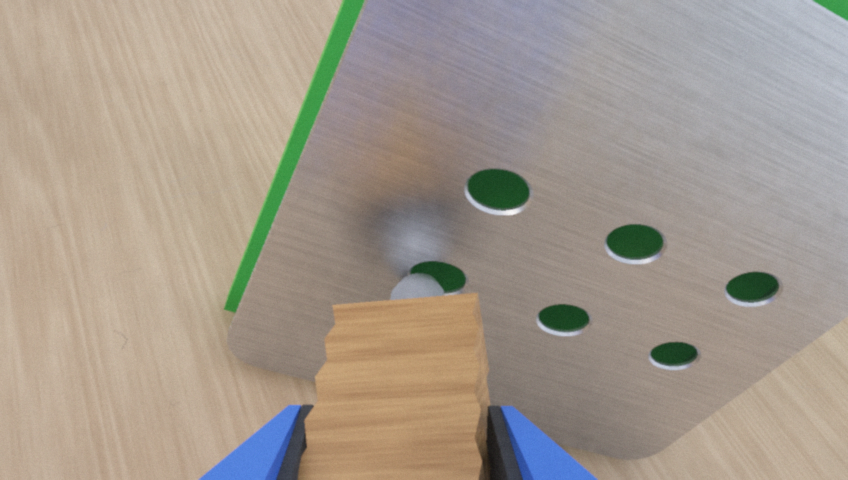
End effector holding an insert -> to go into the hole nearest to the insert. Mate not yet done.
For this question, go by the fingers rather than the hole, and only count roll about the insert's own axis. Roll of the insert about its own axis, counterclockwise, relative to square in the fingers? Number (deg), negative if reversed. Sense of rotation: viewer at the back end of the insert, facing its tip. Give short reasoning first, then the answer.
Across its tip, its midline runs from (401, 284) to (435, 281)
Square in the fingers, that would run from (400, 282) to (436, 284)
So it's rolled about 11° counterclockwise
Answer: 11

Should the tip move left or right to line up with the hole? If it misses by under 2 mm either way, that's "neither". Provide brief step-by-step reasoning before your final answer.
Tip at (418, 283), hole at (438, 279)
Gap along the axis ≈ 1.4 mm
Pushed straight in, it lands at (418, 279)
Its miss has a component of 20.0 px left
Scale that way ≈ 3.95 px/mm
Offset = 20.0 / 3.95 = 5.1 mm
Answer: right

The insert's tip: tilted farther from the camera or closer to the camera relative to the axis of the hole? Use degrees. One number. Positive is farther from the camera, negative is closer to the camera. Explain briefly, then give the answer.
If it were straight, the insert would be seen about 46° from end-on
It's seen about 41° from end-on
Its back end leans 46 - 41 = 5° closer to the camera, so its tip points farther from the camera
Answer: 5

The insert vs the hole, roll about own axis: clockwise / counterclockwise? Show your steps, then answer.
Across its tip, its midline runs from (401, 284) to (435, 281)
Matched to the hole, that would run from (402, 276) to (434, 289)
So it's rolled about 35° counterclockwise
Answer: counterclockwise

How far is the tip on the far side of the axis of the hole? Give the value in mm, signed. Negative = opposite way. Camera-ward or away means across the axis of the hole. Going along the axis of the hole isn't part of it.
-0.4

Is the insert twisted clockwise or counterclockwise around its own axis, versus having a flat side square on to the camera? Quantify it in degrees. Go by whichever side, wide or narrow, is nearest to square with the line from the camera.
13 degrees counterclockwise

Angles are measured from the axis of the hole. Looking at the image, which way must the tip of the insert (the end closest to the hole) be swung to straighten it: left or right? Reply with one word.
left

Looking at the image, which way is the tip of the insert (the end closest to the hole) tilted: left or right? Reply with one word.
right

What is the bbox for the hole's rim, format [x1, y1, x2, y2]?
[410, 263, 466, 295]

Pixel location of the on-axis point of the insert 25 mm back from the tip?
(411, 357)

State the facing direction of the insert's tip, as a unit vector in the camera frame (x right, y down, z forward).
[0.05, -0.60, 0.80]

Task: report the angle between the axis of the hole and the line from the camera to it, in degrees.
46

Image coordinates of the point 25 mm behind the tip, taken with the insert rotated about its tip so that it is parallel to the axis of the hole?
(419, 364)
